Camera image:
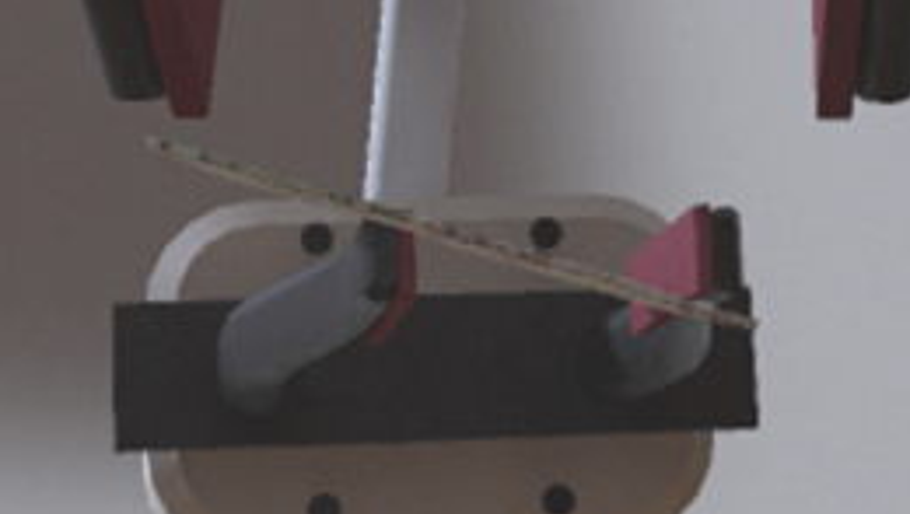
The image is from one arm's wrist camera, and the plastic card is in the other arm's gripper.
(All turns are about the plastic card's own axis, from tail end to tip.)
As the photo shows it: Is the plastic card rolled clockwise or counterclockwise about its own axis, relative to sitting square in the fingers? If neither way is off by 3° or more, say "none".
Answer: Clockwise
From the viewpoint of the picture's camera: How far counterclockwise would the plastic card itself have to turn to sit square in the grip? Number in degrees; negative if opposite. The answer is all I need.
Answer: 18
